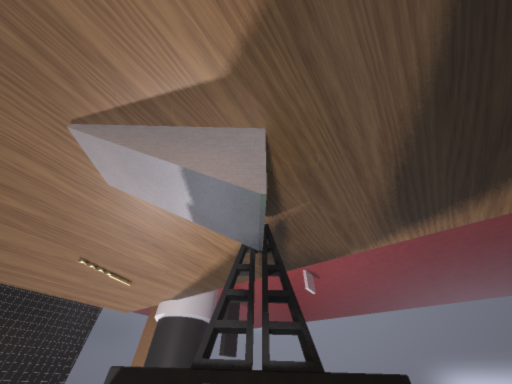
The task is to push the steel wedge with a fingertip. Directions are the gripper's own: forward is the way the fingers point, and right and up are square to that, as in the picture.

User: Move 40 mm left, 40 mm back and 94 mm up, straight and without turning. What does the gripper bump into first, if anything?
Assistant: The steel wedge

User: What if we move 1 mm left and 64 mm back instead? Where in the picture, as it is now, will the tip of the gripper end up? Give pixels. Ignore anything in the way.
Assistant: (256, 334)

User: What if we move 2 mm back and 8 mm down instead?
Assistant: (259, 233)
